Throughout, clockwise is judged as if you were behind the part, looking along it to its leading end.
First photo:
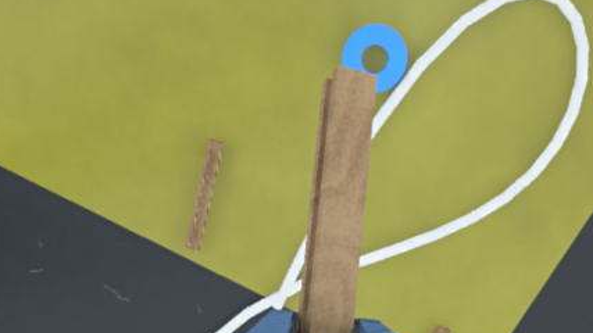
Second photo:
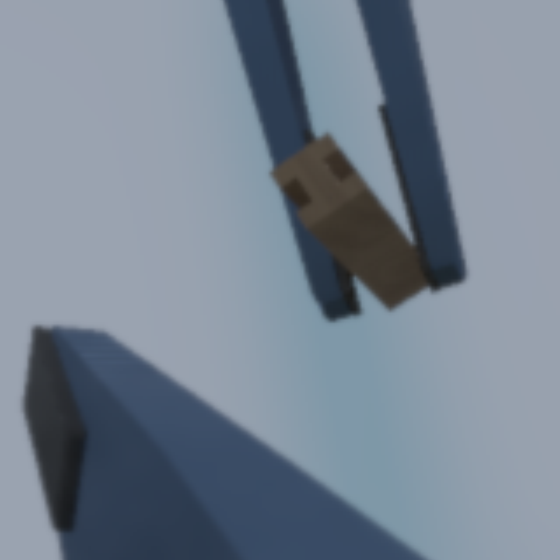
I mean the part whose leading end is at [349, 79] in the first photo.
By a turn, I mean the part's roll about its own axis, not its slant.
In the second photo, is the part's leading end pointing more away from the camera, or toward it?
Toward
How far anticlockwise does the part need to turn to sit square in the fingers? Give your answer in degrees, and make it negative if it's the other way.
17
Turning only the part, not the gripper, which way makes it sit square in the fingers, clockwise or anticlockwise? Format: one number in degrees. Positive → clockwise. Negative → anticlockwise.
-17
